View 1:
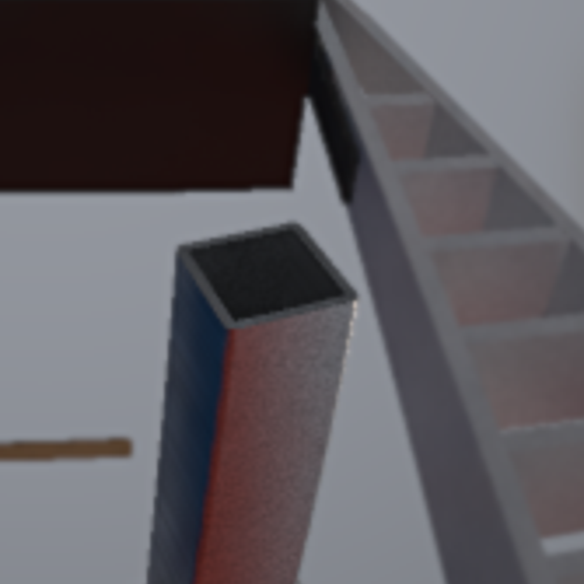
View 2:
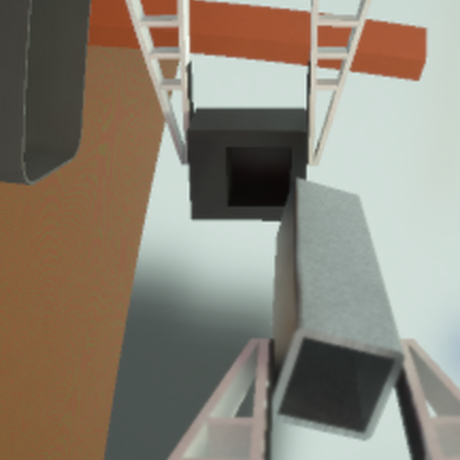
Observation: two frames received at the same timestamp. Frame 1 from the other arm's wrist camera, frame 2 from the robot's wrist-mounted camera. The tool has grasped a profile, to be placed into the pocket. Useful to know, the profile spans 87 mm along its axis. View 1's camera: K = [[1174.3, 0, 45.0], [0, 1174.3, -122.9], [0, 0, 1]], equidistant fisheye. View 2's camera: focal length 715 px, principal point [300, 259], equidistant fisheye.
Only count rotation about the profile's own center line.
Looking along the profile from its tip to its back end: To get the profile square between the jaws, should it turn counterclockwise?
no
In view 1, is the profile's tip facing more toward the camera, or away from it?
toward
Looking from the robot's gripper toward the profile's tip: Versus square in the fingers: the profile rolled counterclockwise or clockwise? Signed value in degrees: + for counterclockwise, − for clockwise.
-16
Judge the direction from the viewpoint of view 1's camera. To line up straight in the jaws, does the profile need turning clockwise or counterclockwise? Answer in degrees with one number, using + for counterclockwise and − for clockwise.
-16
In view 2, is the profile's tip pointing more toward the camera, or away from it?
away
